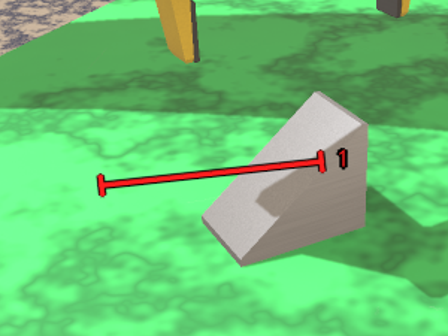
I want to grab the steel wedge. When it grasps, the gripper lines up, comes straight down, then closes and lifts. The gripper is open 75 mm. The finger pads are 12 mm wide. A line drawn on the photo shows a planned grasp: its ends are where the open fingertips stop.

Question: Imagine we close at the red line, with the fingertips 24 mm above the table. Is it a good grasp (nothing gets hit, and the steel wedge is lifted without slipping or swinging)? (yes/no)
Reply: no
